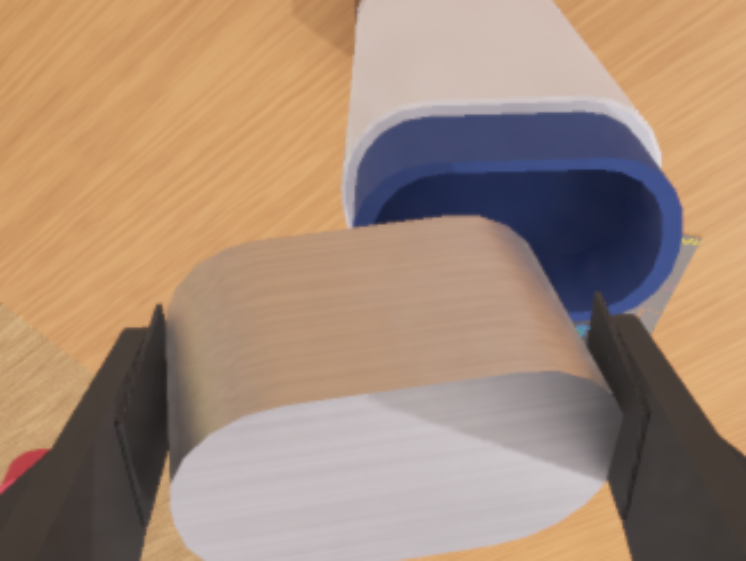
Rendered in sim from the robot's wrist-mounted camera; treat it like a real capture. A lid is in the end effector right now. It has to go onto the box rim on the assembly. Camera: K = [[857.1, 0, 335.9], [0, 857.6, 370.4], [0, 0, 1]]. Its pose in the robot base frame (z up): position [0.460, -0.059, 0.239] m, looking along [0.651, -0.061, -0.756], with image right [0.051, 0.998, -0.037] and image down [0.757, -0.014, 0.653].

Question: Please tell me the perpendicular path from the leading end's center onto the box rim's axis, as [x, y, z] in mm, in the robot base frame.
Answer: [-4.4, 21.1, -0.5]

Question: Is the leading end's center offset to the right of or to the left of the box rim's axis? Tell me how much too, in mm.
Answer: 21.5 mm left

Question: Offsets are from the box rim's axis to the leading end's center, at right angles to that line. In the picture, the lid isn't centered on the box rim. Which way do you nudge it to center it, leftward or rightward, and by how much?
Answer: Rightward, 21.5 mm

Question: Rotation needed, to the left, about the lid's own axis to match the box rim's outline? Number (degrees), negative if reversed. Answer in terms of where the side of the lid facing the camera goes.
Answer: 0

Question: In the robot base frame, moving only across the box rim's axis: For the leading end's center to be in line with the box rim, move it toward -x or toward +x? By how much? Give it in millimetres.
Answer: 4.4 mm -x

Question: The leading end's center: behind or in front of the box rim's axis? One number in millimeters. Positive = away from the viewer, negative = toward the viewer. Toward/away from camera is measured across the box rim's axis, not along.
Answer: 1.9

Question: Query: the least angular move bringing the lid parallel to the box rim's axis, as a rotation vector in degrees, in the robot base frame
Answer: [11, -9, 1]

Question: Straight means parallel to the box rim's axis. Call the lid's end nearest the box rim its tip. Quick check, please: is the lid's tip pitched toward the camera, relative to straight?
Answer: Yes

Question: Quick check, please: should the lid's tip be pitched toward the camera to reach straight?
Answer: No

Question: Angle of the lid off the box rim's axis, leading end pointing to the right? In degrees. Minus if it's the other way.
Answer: -10

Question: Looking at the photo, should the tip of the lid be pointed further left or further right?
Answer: It should be pointed further right.

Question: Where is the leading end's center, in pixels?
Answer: [355, 318]

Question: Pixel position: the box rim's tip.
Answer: [514, 246]

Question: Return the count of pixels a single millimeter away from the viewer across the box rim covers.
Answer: 6.7

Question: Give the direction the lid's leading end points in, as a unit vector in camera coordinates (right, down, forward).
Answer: [-0.16, -0.68, 0.72]

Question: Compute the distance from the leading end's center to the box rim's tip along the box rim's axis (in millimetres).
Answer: 10.7

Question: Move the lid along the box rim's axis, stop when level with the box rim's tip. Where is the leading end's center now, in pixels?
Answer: [357, 278]
